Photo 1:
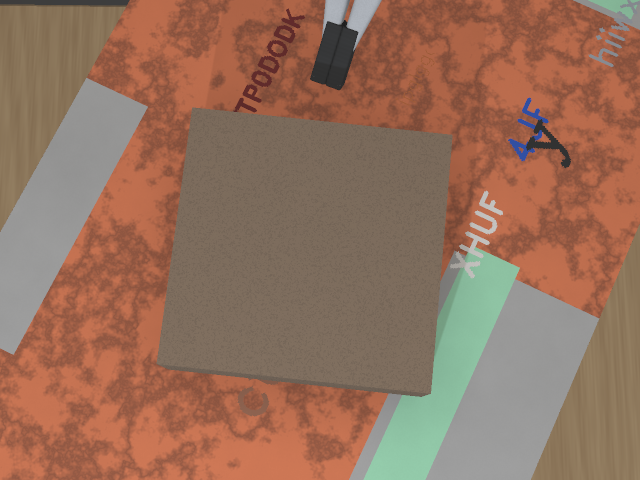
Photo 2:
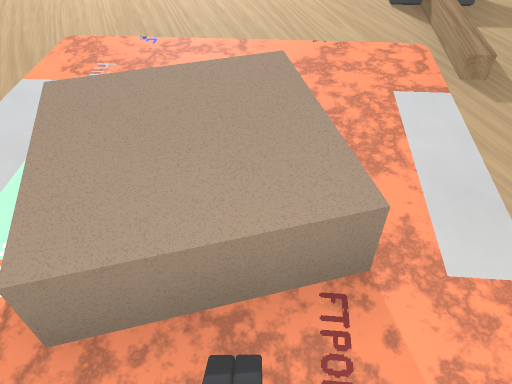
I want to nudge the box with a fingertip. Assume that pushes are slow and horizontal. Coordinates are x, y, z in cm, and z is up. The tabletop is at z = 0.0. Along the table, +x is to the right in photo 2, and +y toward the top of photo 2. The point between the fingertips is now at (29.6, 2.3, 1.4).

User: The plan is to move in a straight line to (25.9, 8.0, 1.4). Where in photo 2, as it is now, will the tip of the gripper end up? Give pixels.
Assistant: (164, 254)

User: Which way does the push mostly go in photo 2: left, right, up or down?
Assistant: up

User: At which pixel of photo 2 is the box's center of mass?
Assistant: (190, 166)

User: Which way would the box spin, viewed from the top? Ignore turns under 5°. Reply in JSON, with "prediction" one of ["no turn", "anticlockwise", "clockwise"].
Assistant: {"prediction": "clockwise"}

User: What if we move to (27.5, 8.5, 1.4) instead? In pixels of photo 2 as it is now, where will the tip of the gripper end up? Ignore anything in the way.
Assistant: (198, 246)

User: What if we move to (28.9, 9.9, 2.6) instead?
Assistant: (226, 207)

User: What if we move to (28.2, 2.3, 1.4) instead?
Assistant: (198, 373)

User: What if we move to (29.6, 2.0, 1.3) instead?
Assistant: (235, 380)
